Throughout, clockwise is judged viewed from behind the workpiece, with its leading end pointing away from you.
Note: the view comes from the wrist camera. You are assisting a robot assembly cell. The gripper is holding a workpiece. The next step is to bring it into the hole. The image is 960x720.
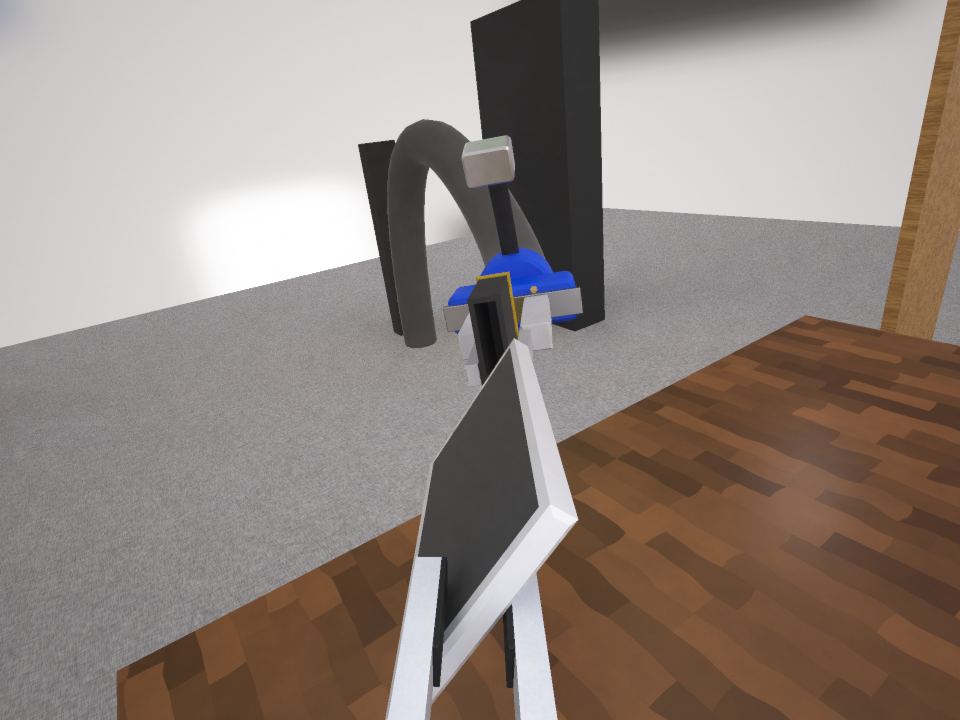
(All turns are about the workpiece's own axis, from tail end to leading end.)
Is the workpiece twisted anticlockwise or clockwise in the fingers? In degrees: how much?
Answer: Clockwise, 31 degrees

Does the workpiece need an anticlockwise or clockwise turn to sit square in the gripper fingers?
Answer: Anticlockwise
